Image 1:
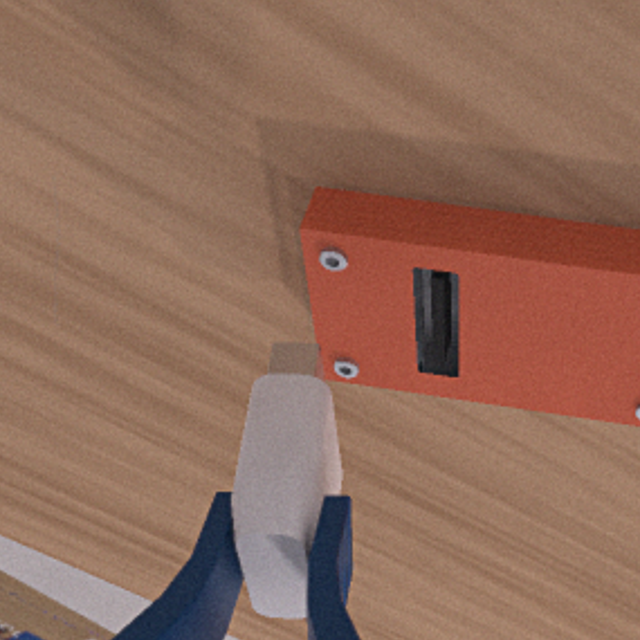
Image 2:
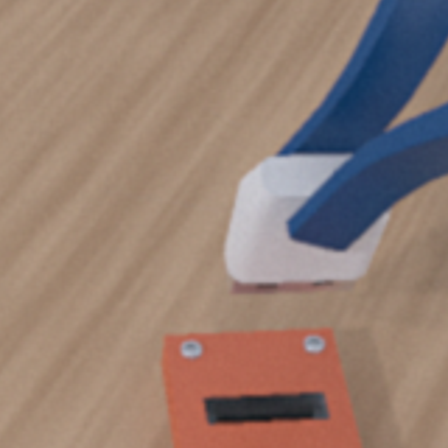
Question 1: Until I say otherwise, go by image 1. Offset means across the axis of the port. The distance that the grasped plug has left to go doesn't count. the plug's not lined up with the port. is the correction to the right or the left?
to the right
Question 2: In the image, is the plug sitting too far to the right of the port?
No
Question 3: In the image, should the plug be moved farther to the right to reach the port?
Yes
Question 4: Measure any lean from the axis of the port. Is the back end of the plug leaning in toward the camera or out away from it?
toward
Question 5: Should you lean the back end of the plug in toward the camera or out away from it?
away
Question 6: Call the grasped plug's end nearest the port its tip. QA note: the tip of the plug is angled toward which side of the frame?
Left
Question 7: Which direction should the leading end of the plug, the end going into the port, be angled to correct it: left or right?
right
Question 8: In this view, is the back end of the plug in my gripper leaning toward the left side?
No
